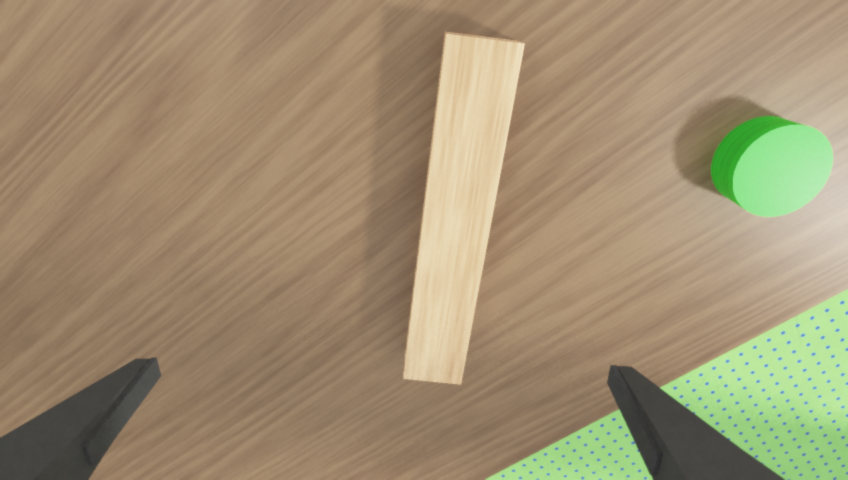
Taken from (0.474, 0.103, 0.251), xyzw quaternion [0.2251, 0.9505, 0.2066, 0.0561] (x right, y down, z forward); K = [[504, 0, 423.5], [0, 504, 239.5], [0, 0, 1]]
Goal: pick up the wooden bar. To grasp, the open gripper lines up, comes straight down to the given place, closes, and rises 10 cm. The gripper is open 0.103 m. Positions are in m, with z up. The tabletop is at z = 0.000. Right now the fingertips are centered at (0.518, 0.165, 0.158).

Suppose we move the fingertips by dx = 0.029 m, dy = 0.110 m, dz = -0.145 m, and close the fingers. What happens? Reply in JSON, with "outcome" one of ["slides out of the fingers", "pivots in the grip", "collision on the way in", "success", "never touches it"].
{"outcome": "success"}

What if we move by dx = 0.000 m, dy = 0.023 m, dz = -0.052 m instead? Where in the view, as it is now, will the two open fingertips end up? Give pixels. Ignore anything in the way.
(277, 315) and (580, 320)

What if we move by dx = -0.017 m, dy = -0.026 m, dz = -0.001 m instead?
(146, 244) and (646, 251)
